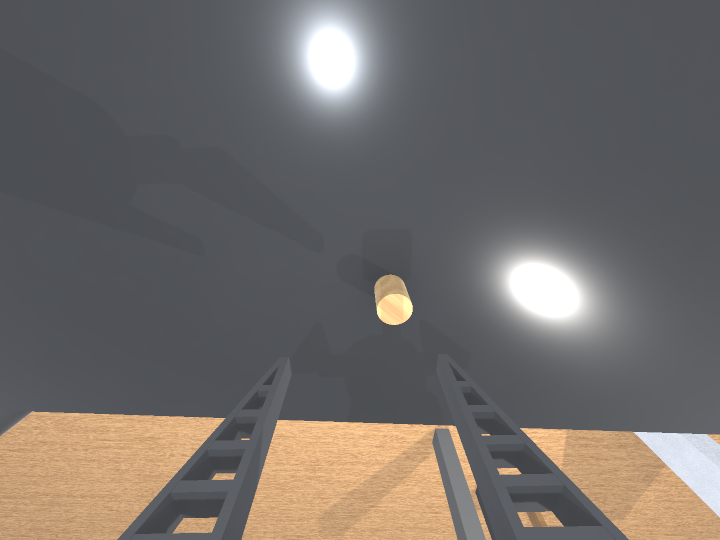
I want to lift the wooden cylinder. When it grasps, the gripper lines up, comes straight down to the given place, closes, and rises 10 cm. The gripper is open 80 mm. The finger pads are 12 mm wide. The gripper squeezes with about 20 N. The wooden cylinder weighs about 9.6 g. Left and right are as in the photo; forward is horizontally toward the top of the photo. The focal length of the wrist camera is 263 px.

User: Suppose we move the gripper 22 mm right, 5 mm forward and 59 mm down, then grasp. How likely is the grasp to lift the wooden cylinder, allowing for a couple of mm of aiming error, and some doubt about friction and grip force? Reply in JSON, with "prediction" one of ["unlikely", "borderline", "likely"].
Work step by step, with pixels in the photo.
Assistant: Open fingertips: (337, 303) and (445, 301)
Their height above the table: 20 mm
Way in: clear.
The fingers overlap it by 13 mm from their tips.
Width at the pads: 24 mm
Once gripped, the pads press on it head-on.
Weight: about 9.6 g
Center of mass: (392, 298), 1 mm horizontally from the middle of where it's gripped
The pads can hold that.
Answer: {"prediction": "likely"}

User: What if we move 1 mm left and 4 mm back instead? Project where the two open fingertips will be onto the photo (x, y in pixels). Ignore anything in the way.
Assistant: (289, 372) and (434, 369)
